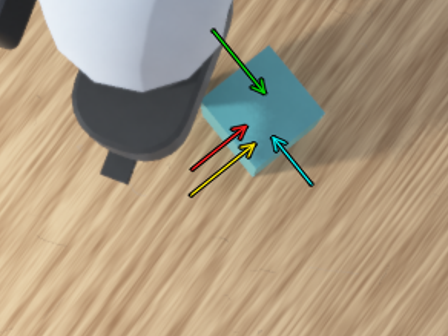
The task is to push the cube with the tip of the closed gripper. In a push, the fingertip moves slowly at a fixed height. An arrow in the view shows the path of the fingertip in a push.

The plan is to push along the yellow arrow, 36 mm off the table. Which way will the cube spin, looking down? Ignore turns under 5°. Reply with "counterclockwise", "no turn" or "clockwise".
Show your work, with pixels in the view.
The push goes from [190, 195] to [254, 144].
In the view, it goes mostly right.
The center of mass is at [260, 114].
The push's line passes below the center of mass.
Pushing right, below the center of mass, turns it counterclockwise.
Answer: counterclockwise
